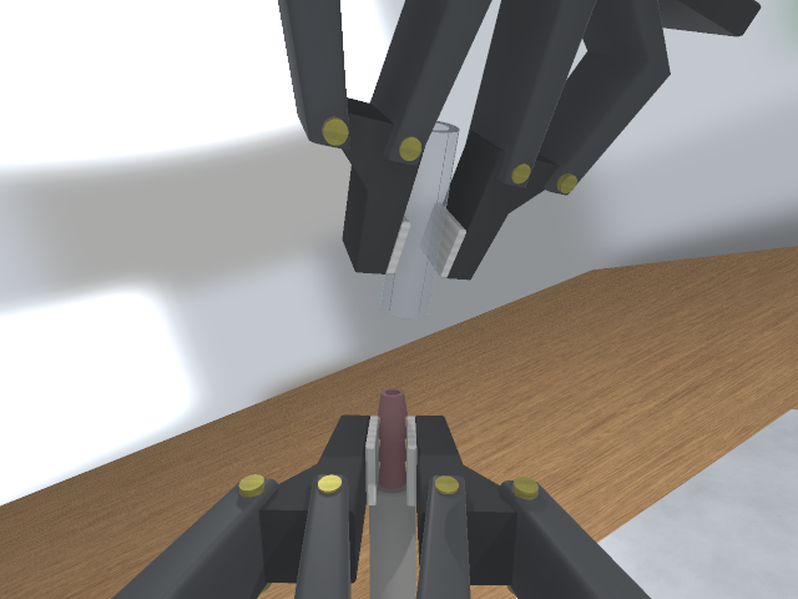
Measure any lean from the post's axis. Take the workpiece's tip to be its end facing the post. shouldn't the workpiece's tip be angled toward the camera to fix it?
yes

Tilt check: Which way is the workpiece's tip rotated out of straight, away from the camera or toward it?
The tip is rotated 7° away from the camera.

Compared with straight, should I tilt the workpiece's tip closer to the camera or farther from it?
Closer to the camera.

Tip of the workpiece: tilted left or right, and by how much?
Left by 8°

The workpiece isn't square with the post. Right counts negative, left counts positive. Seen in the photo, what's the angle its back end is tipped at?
-8°

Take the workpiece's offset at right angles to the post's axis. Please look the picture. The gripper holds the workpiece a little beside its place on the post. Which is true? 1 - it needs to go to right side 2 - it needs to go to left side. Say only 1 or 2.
2

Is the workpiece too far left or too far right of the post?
right

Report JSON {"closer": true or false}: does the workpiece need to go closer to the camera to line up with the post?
{"closer": true}
